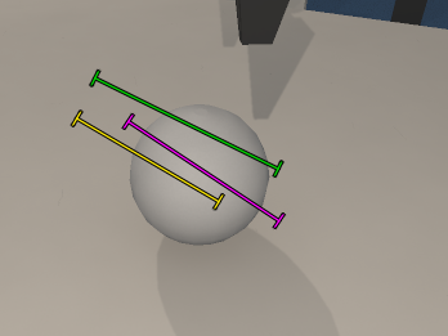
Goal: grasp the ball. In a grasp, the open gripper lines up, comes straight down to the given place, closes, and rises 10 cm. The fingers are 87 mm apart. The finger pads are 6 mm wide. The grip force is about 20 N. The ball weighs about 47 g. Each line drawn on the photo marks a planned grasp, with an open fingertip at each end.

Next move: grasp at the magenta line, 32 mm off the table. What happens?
It's held firmly, and lifts cleanly.
